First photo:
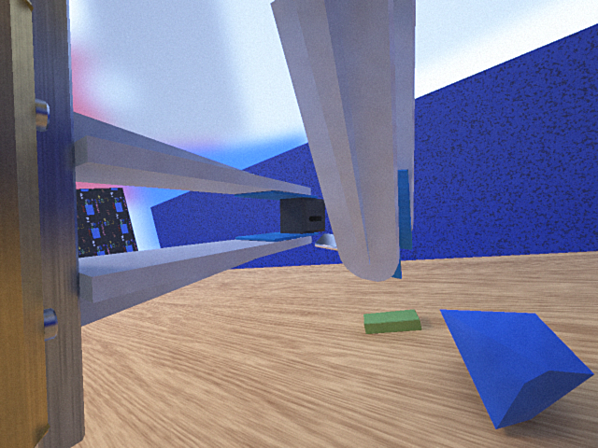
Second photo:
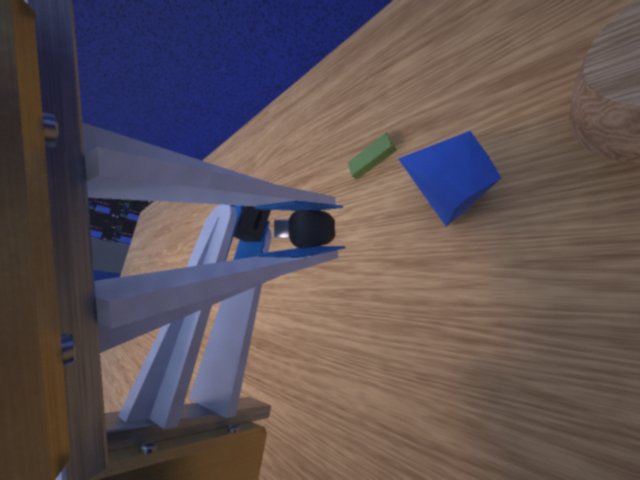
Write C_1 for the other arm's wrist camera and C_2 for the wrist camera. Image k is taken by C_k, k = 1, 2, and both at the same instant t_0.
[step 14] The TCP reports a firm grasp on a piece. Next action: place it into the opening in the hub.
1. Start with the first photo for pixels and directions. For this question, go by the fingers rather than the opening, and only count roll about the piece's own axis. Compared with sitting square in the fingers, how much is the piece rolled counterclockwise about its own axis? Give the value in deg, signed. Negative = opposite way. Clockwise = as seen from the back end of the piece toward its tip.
0
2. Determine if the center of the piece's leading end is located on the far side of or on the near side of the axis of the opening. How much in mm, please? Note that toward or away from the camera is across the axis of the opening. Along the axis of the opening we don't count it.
Far side, 0.7 mm
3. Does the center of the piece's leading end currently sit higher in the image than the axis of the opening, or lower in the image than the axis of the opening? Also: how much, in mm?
Lower, 10.7 mm
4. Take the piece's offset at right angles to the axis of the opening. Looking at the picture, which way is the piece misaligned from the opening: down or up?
Down
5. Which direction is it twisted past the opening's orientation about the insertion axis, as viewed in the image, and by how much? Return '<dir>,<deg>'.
counterclockwise,26
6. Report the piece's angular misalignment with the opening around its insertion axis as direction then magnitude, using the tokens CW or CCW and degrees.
CCW 26
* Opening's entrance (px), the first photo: (315, 218)
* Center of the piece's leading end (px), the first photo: (320, 239)
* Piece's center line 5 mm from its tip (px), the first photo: (328, 241)
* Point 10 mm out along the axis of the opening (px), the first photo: (332, 218)
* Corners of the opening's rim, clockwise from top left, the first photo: (309, 216), (321, 215), (321, 221), (309, 221)
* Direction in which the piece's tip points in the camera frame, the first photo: [-0.80, -0.08, 0.60]
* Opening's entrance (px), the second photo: (257, 220)
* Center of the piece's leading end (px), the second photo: (275, 228)
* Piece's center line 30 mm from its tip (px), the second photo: (319, 228)
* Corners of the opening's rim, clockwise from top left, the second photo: (259, 210), (263, 212), (256, 231), (252, 229)
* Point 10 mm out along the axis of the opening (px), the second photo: (270, 219)
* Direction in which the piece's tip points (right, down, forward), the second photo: [-0.85, -0.01, 0.52]
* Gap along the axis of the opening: 2.7 mm
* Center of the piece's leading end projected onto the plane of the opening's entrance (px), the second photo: (272, 228)
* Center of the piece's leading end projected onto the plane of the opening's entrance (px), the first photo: (315, 239)
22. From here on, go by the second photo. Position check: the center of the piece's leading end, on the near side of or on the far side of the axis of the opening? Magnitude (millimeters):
Far side, 9.5 mm
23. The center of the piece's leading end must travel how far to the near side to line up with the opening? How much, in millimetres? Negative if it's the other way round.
9.5
